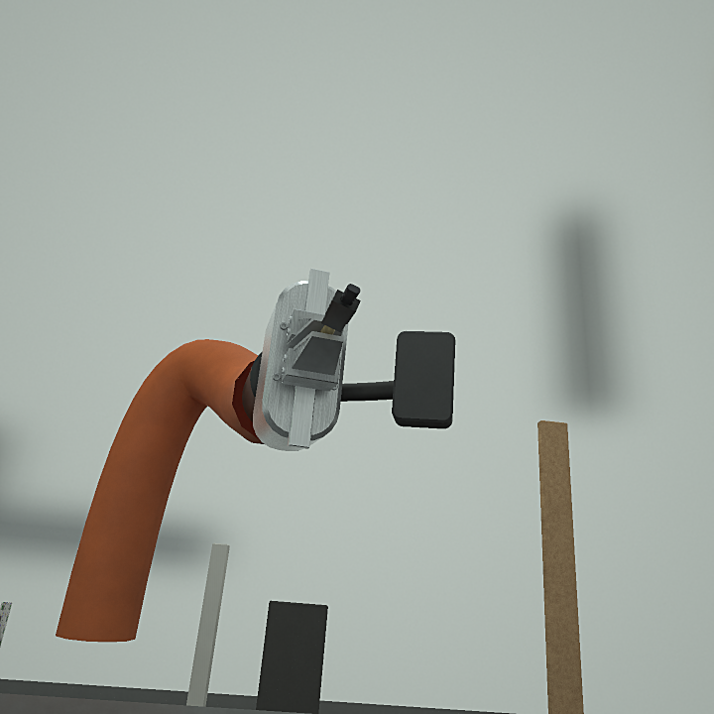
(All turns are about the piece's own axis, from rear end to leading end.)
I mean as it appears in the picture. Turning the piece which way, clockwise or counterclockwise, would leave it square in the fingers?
counterclockwise

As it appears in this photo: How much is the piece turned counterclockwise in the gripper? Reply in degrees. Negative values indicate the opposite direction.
-17

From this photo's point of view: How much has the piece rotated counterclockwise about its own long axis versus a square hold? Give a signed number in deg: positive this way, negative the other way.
-17
